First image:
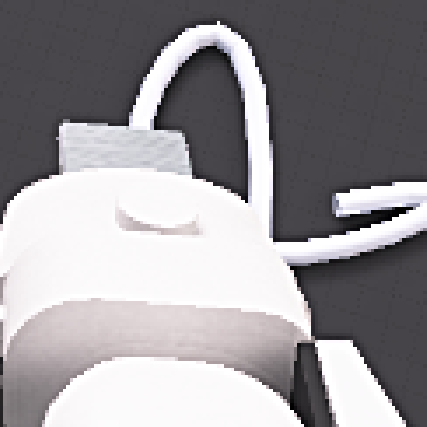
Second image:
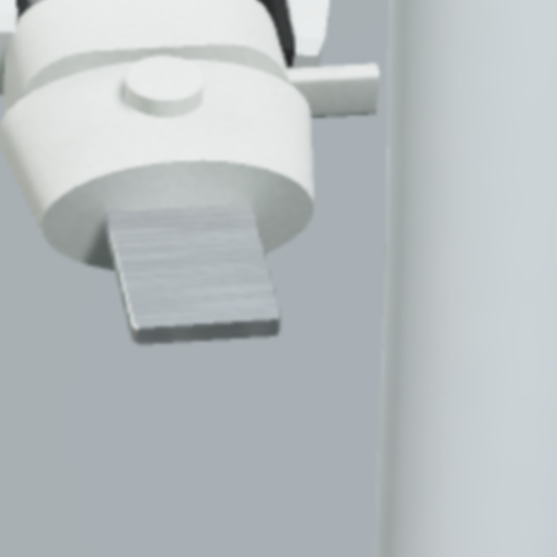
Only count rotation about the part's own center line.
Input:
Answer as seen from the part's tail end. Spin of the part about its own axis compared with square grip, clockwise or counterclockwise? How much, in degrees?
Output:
clockwise, 7°
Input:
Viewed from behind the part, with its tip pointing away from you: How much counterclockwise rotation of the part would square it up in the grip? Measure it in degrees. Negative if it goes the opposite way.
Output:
7
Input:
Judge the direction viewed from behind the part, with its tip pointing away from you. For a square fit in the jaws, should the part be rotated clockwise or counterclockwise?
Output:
counterclockwise
